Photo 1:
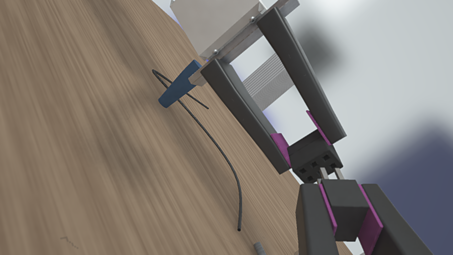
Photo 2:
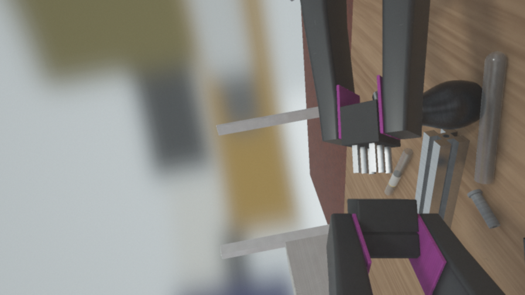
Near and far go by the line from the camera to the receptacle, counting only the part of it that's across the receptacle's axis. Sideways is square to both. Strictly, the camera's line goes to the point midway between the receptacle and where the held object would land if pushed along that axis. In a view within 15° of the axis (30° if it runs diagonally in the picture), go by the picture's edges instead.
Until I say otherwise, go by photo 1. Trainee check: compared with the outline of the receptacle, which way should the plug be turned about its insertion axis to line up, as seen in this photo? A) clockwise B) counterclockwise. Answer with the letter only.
A
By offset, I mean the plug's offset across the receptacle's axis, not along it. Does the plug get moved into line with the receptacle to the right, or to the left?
left
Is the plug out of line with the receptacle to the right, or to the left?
right
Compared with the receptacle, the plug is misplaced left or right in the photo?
Right
